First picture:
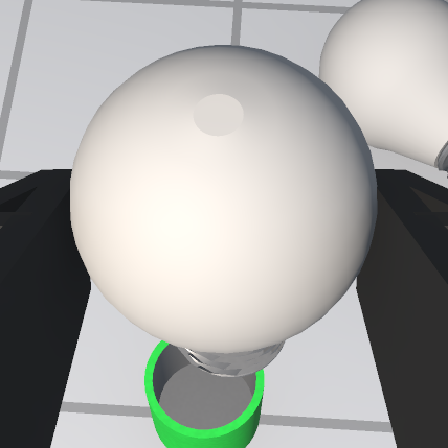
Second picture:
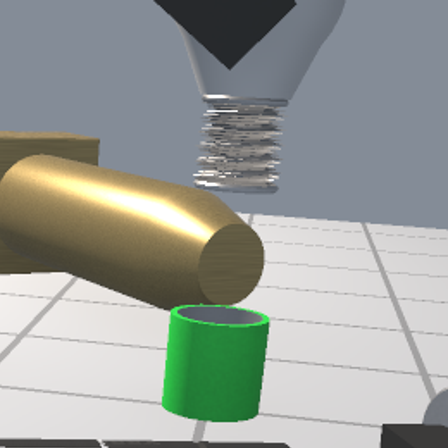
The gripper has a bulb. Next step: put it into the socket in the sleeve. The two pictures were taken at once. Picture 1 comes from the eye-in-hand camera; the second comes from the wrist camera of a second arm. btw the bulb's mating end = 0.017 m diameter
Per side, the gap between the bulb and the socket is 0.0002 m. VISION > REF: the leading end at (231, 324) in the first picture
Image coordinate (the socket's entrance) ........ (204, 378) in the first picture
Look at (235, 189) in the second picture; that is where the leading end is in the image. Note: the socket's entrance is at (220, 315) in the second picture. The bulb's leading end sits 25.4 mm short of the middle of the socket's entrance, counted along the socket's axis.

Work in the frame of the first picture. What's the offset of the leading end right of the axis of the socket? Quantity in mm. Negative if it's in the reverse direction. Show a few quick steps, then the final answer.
Leading end at (231, 324), socket at (204, 378)
Gap along the axis ≈ 25.4 mm
Pushed straight in, it lands at (229, 378)
Its miss has a component of 25.5 px right
Scale that way ≈ 5.95 px/mm
Offset = 25.5 / 5.95 = 4.3 mm
=> 4.3
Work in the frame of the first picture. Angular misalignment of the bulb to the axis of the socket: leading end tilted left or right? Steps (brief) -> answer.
Leading end at (231, 324)
50 mm back along its center line: (219, 132)
If it were straight, that would be at (234, 133)
The difference has a component of 15.5 px left
At about 10.67 px/mm, that's 15.5 / 10.67 = 1.5 mm
Its upper end leans asin(1.5 / 50) = 2° that way, so its leading end points right
=> right
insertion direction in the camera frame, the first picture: [0.00, 0.44, 0.90]
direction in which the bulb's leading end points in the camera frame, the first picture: [0.03, 0.45, 0.89]
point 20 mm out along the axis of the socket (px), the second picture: (231, 215)
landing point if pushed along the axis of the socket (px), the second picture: (220, 319)
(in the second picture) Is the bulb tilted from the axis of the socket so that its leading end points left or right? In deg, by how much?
0°
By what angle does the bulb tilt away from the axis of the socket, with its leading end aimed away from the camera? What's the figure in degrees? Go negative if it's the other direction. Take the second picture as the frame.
-2
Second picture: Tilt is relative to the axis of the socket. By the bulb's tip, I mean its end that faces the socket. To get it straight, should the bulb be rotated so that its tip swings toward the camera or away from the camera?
Away from the camera
